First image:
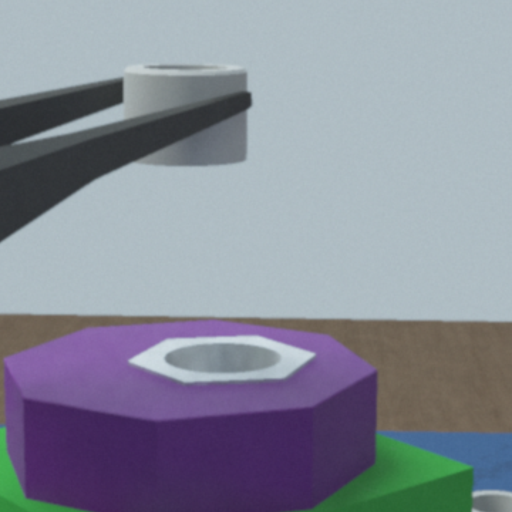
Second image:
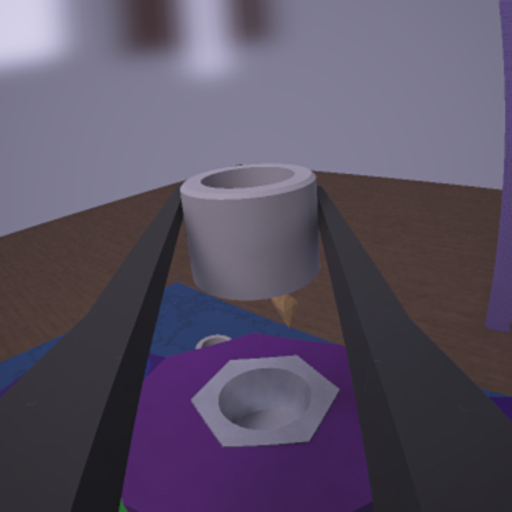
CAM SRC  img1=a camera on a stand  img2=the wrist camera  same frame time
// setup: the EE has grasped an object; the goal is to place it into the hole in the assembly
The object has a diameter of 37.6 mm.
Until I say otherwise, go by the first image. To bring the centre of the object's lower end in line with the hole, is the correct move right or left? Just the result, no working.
Right

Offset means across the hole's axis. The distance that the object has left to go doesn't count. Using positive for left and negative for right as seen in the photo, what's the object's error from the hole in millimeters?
+12 mm

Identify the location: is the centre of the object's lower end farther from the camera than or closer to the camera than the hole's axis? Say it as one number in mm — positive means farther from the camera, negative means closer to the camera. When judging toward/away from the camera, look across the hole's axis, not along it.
-12

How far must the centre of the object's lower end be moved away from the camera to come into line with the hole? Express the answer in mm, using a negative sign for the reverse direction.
+12

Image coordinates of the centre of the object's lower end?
(185, 158)

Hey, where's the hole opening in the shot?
(222, 357)

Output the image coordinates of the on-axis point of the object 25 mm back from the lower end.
(185, 77)

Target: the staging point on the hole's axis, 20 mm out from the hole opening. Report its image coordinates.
(223, 297)

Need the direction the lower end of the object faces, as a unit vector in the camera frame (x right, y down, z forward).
[-0.01, 0.98, 0.18]

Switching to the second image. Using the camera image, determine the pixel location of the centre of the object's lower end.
(256, 268)

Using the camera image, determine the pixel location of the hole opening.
(264, 396)

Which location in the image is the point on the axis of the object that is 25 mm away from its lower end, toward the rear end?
(248, 186)

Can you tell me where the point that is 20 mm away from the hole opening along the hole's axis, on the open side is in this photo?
(260, 359)

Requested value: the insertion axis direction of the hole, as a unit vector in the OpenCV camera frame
[0.09, 0.96, 0.26]

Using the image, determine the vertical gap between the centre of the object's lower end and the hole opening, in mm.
66 mm

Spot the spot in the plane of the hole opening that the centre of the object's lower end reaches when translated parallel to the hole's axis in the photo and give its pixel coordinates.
(271, 424)

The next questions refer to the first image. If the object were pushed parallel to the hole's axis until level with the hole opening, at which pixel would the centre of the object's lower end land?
(186, 367)
